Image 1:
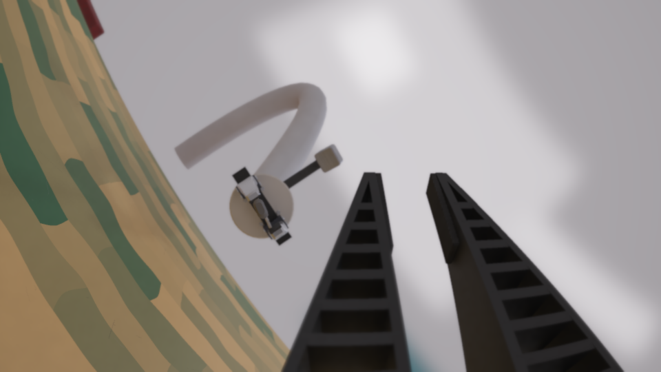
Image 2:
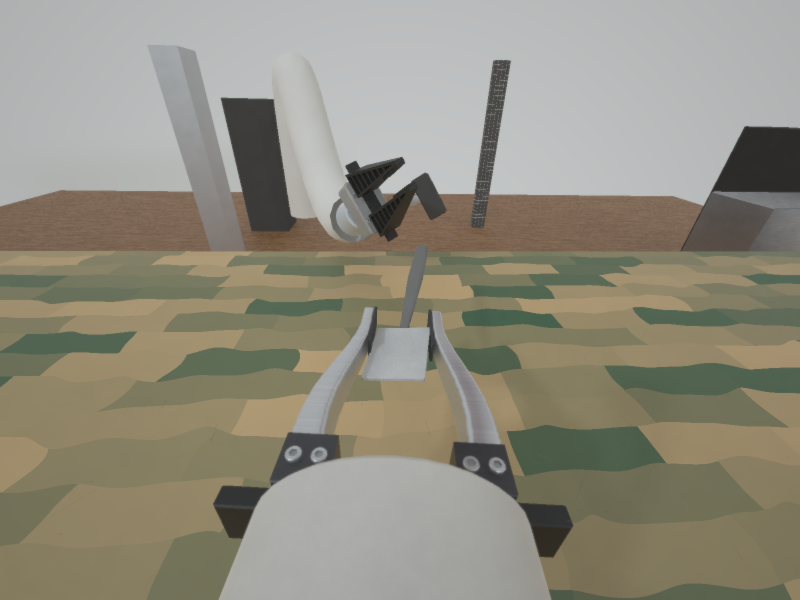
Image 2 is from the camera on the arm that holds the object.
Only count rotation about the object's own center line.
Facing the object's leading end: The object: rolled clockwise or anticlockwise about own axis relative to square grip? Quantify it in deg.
Clockwise, 9°

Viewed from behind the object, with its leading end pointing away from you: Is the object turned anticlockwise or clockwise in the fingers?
Anticlockwise

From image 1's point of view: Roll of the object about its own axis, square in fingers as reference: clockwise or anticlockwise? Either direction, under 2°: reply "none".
Clockwise

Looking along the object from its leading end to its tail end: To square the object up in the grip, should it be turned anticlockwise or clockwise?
Anticlockwise
